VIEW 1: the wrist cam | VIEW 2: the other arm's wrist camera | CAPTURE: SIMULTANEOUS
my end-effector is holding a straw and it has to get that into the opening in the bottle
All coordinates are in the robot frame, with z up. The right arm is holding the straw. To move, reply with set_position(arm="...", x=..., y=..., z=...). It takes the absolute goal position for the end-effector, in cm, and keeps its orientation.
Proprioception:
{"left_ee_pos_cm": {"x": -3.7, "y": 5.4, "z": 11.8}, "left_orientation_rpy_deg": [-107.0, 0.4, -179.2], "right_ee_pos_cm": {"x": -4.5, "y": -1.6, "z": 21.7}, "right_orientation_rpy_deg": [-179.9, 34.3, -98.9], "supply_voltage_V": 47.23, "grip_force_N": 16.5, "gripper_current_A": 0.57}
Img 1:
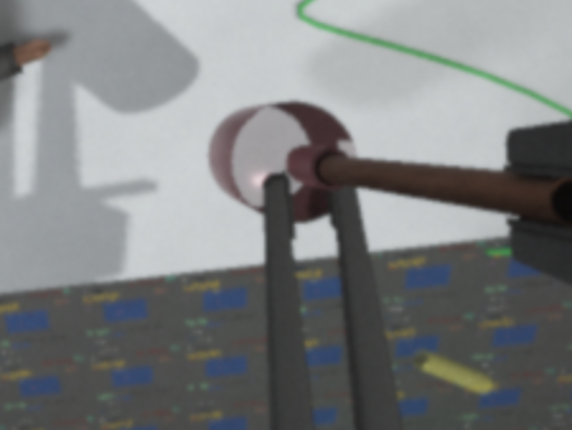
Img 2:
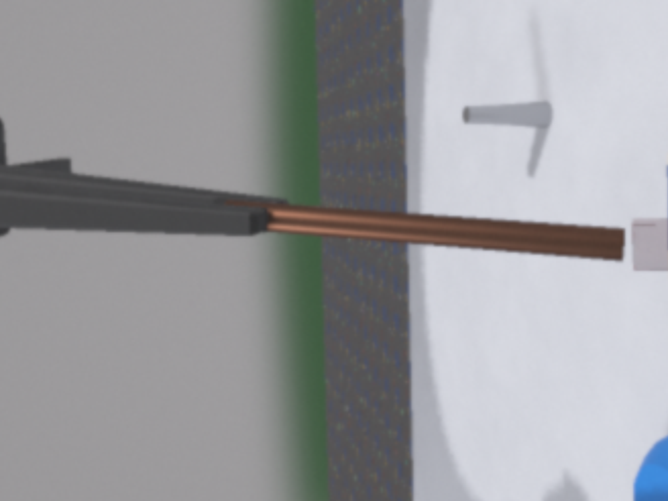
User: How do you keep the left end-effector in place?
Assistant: set_position(arm="left", x=-3.7, y=5.4, z=11.8)
